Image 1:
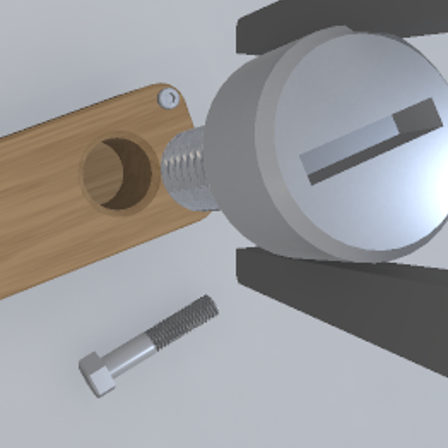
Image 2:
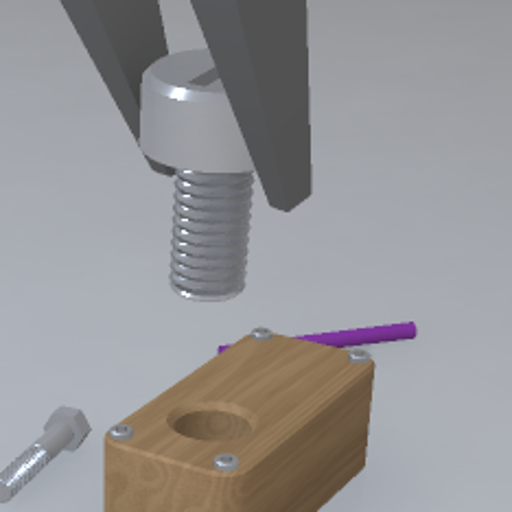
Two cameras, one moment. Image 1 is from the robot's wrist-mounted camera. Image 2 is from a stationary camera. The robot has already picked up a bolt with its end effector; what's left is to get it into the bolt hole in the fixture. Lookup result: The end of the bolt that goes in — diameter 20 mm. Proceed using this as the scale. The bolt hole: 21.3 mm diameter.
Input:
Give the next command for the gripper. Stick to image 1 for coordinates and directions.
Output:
Swing the bolt's rear end 5 degrees toward the bottom of the picture and 2 degrees toward the viewer, pivoting on its tip. Move the bolt 1.1 mm toward the bottom of the picture and 5.1 mm toward the viewer. Then slide it straight in.
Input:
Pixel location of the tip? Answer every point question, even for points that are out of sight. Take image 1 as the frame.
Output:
(197, 170)
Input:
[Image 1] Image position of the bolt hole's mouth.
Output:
(119, 173)
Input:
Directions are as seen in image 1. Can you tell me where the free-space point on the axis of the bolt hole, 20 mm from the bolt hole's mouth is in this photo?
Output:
(144, 174)
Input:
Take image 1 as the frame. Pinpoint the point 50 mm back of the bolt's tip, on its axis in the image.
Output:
(340, 145)
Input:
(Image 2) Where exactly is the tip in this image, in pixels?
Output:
(206, 286)
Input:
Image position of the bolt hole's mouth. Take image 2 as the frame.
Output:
(212, 420)
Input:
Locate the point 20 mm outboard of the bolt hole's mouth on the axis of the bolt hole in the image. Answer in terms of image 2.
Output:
(215, 354)
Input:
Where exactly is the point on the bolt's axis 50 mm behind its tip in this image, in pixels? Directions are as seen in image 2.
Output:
(219, 100)
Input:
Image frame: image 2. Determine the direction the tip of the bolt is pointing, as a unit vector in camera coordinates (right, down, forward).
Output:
[0.03, 0.84, 0.54]
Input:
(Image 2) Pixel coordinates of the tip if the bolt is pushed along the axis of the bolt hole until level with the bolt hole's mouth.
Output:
(201, 426)
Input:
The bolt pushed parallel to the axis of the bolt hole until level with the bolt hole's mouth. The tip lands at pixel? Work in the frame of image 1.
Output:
(136, 170)
